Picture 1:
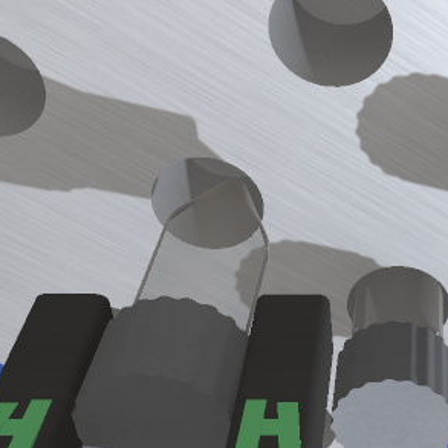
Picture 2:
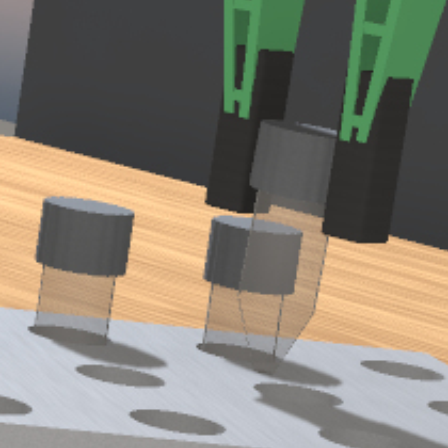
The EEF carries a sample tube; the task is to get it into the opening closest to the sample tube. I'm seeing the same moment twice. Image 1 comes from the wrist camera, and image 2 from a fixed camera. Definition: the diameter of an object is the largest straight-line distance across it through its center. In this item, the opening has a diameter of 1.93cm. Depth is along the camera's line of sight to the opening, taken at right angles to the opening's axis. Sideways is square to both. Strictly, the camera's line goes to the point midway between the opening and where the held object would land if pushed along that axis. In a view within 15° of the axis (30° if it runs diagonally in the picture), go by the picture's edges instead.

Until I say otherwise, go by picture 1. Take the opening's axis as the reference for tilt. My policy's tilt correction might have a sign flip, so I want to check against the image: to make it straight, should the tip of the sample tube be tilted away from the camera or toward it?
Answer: The tip should be tilted away from the camera.

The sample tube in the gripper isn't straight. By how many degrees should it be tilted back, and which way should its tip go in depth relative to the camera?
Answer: 2°, tip away from the camera

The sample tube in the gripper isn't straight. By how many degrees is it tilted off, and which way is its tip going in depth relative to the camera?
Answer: 2°, tip toward the camera

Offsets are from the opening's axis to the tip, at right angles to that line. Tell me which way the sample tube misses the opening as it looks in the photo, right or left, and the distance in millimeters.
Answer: Right, 3 millimeters

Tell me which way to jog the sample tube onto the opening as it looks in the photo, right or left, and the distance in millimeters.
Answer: Left, 3 millimeters

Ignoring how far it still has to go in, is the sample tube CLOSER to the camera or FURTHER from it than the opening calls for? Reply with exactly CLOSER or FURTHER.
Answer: CLOSER

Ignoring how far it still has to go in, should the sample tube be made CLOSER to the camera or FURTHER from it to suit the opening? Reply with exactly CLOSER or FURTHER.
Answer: FURTHER
